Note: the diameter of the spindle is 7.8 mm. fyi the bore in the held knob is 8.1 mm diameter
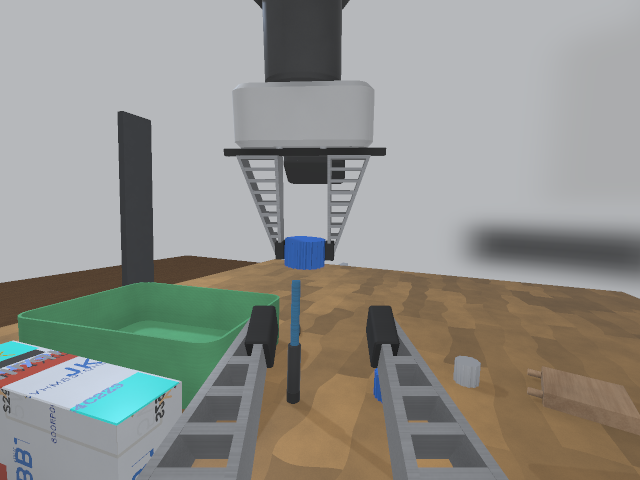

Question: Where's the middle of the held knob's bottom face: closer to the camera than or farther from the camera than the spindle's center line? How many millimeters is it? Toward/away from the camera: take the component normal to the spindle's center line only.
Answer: Hard to tell from this view: probably between 7 mm closer and 11 mm farther. I'd look again from closer, or from another side.
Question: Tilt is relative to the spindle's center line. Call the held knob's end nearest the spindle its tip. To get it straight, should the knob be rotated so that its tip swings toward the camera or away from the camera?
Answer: Toward the camera
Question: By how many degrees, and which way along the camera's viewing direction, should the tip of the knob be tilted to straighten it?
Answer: 4° toward the camera
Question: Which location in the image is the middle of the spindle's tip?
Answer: (296, 280)
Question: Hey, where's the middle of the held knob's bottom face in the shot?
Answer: (304, 264)
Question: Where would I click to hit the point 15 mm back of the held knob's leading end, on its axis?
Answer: (305, 248)
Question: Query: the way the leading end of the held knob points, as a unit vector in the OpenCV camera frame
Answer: [-0.05, 0.99, 0.16]
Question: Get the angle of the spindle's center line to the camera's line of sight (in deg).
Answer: 78
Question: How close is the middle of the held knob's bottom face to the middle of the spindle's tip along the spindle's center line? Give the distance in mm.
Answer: 15 mm
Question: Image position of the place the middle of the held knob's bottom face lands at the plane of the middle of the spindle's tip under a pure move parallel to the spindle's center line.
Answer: (304, 281)
